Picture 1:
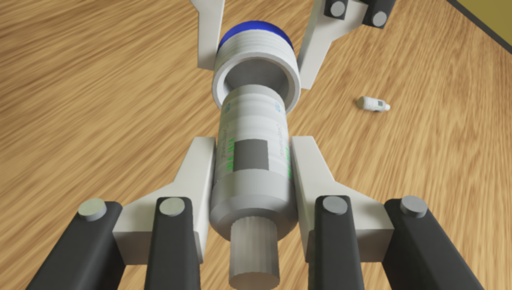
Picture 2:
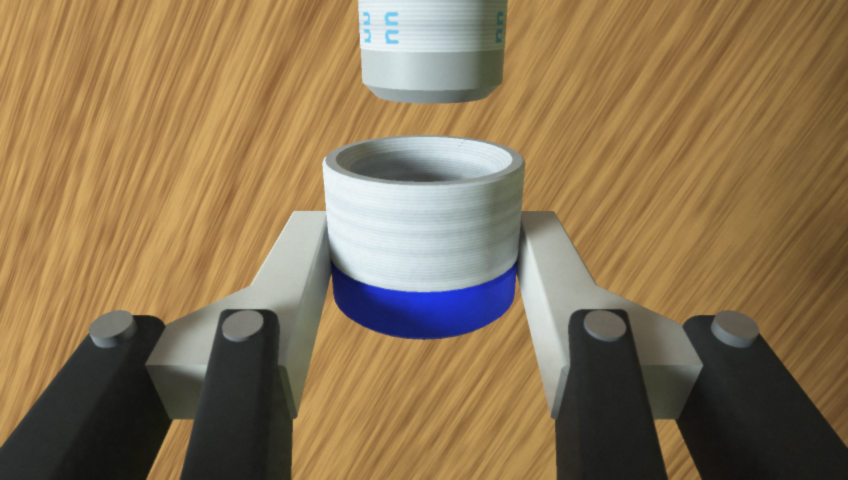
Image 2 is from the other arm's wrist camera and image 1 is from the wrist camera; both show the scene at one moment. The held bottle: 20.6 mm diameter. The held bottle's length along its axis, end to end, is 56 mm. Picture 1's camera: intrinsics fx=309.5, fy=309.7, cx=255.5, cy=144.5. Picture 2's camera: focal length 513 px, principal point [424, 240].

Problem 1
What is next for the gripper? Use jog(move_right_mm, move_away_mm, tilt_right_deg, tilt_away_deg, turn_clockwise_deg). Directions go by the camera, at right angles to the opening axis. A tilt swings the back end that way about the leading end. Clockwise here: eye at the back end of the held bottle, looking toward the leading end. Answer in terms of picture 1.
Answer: jog(1.2, 0.4, 0, 0, 0)
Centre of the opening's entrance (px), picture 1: [256, 92]
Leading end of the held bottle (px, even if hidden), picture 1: [252, 107]
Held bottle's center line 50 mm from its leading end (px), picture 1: [254, 252]
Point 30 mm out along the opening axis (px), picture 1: [257, 153]
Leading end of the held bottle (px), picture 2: [432, 94]
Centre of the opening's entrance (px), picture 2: [424, 155]
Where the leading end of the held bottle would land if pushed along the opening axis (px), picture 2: [431, 156]
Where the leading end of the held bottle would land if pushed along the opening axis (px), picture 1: [252, 91]
